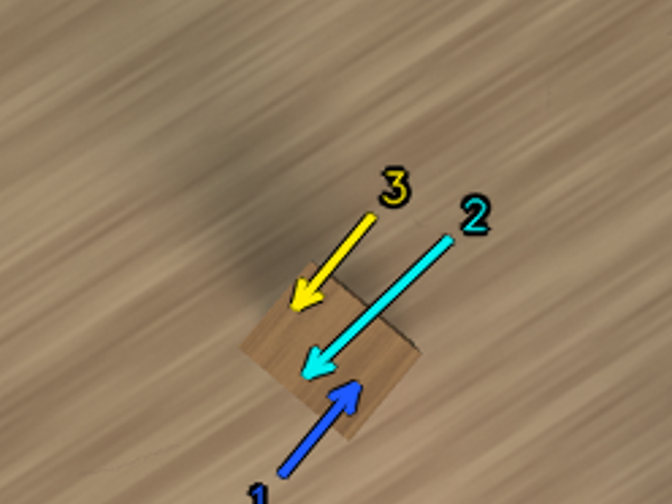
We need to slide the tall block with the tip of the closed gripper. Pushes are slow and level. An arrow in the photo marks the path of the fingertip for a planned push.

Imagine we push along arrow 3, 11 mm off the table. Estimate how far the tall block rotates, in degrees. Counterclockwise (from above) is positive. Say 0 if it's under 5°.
40
